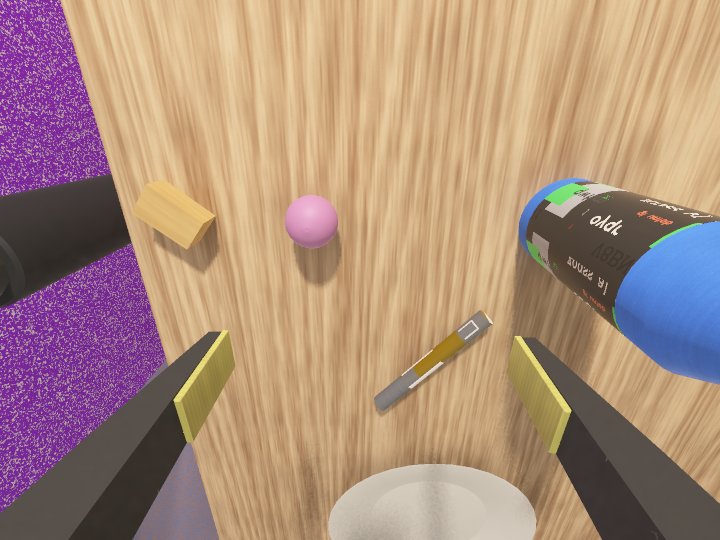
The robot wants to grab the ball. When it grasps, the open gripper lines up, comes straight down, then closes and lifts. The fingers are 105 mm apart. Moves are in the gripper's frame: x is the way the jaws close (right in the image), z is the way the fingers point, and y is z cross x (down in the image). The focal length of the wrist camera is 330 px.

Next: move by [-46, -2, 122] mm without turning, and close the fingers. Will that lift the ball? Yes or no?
No

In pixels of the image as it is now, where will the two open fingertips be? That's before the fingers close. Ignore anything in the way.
[235, 238] and [380, 240]

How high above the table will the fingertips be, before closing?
38 mm

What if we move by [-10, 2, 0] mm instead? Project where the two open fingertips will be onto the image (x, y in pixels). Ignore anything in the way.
[207, 351] and [481, 357]

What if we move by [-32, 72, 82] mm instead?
[249, 357] and [399, 360]

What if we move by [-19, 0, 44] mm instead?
[229, 292] and [437, 295]

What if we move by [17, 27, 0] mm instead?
[283, 402] and [539, 408]

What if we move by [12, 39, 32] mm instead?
[291, 370] and [496, 375]

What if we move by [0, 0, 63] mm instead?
[276, 277] and [466, 279]

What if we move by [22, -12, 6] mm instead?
[290, 314] and [569, 319]

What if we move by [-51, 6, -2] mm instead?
[106, 361] and [374, 367]
